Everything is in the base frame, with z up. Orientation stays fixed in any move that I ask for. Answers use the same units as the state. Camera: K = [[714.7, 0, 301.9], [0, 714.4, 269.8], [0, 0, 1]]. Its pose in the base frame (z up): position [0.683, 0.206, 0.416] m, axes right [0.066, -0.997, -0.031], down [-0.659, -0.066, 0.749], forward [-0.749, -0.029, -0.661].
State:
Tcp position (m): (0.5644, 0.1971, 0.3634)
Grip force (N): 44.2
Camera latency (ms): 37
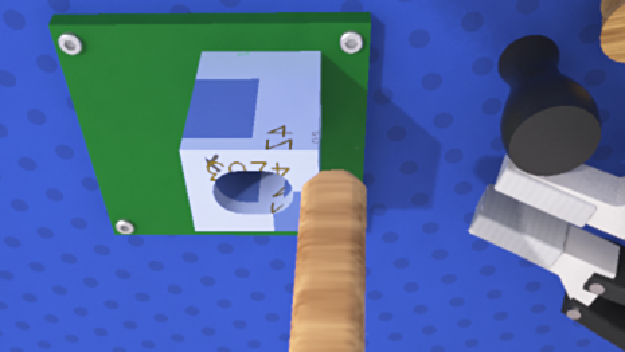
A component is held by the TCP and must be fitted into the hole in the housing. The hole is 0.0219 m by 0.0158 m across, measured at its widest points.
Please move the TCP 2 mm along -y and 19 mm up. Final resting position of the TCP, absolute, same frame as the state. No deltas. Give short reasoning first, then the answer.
Now at (0.5644, 0.1971, 0.3634)
Move by (0.0000, -0.0020, 0.0190)
x: 0.5644 + 0.0000 = 0.5644
y: 0.1971 - 0.0020 = 0.1951
z: 0.3634 + 0.0190 = 0.3824
So: (0.5644, 0.1951, 0.3824)
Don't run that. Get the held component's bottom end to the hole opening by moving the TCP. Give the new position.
(0.5429, 0.2171, 0.3472)
